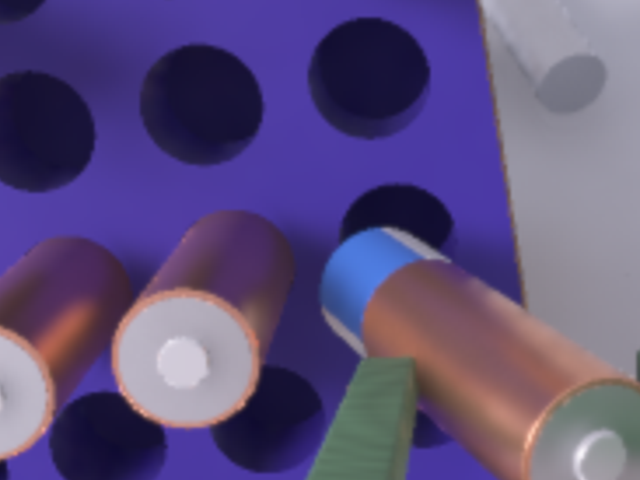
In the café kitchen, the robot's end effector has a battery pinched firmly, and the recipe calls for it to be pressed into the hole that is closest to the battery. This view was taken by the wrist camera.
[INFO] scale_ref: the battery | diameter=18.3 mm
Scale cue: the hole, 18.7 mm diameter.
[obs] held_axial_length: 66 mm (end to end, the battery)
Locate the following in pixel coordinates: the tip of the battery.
[376, 286]
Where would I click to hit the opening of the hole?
[398, 241]
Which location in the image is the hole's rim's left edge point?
[338, 242]
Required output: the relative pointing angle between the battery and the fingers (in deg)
27°
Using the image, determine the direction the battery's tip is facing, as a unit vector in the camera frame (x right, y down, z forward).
[-0.45, -0.25, 0.86]
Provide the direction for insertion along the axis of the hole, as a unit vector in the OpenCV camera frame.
[-0.06, -0.23, 0.97]
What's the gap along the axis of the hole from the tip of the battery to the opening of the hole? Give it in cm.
Can't tell exactly when looking along the axis: probably 0.10 to 2.30 cm. A look from the side would help.
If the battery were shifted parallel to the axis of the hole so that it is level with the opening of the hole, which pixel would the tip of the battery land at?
[379, 268]
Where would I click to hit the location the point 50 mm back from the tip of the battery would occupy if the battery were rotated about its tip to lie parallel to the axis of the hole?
[360, 406]
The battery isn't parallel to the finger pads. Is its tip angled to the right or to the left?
left
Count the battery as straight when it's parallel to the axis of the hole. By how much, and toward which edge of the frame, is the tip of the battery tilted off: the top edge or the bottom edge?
2° toward the top edge
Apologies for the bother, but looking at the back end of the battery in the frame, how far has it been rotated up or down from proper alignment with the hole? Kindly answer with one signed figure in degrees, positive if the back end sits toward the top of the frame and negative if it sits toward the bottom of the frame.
-2°
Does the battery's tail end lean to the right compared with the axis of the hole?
yes
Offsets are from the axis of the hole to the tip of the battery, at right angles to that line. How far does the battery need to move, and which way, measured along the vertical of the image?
4.4 mm toward the top
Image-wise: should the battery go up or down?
Up
